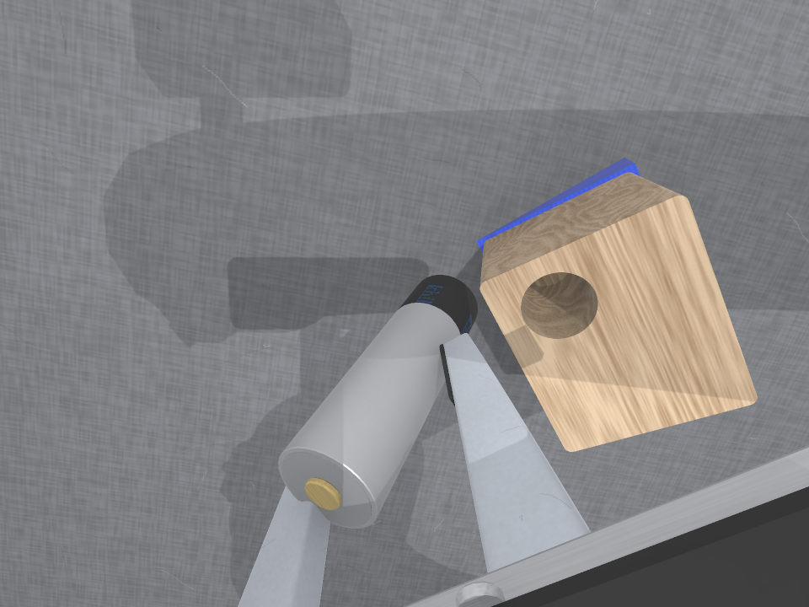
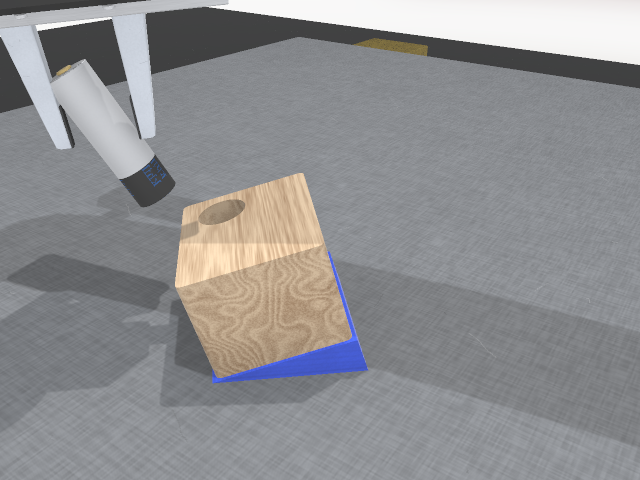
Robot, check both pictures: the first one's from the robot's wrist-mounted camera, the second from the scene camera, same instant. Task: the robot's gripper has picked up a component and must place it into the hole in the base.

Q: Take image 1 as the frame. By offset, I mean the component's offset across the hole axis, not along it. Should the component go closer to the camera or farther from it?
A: Farther

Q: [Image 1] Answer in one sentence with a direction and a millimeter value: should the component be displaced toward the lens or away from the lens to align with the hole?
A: It should be displaced 7 mm away from the lens.

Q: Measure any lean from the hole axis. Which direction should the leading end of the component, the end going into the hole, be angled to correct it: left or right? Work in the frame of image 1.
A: left

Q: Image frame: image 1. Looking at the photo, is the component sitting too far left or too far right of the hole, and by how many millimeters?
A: Too far left, 35 mm

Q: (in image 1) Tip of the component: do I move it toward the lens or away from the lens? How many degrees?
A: Away from the lens, 5.2°

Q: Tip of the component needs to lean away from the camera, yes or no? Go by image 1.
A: Yes
